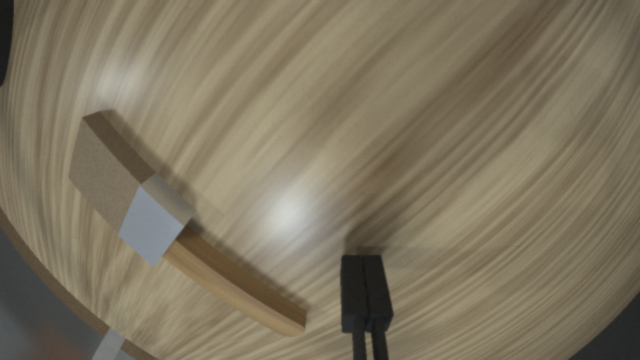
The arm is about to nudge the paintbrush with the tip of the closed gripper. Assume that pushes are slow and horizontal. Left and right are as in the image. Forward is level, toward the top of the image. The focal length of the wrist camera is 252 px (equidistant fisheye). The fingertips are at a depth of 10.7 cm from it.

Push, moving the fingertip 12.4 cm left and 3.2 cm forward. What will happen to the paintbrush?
It slides, and turns counterclockwise by about 30° (seen from above).

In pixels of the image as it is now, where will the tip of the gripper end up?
(111, 192)
